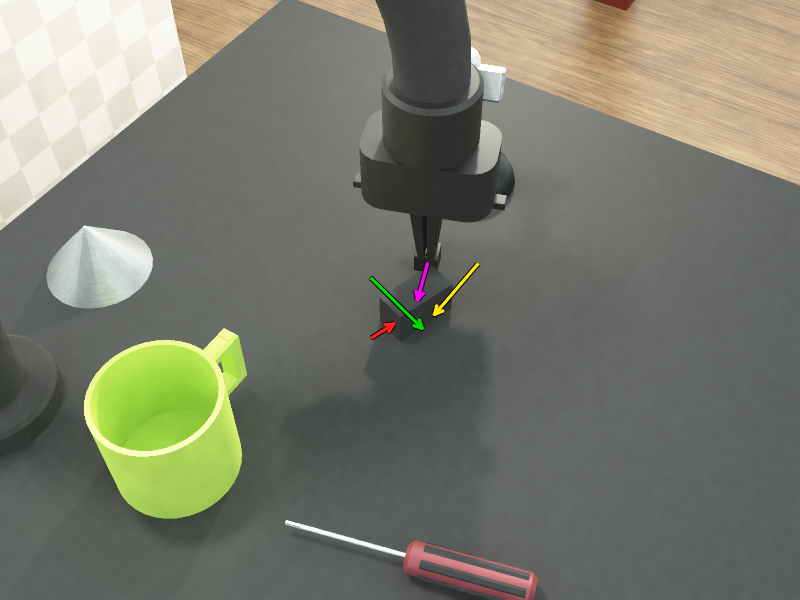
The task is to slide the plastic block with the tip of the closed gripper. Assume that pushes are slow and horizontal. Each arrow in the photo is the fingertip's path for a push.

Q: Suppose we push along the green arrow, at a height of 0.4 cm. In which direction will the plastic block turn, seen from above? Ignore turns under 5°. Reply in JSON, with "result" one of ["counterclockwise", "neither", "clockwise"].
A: {"result": "counterclockwise"}

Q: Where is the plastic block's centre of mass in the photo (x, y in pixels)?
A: [416, 303]
